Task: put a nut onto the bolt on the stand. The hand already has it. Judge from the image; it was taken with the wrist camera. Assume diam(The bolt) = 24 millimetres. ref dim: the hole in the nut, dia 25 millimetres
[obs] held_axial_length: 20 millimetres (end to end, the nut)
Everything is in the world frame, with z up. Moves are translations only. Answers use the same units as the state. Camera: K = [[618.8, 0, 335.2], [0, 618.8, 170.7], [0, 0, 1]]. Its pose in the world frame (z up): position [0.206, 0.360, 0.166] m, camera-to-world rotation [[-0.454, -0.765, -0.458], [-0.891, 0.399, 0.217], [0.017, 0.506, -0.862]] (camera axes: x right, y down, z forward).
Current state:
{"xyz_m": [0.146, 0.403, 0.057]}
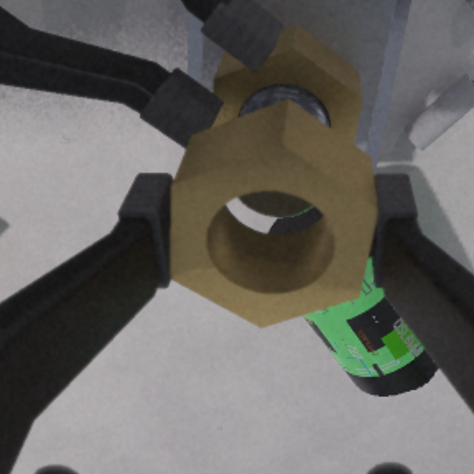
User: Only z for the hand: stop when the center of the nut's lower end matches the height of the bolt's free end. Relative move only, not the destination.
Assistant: [0.000, 0.000, -0.005]

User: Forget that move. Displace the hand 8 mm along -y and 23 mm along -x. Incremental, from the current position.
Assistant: [-0.023, -0.008, 0.000]
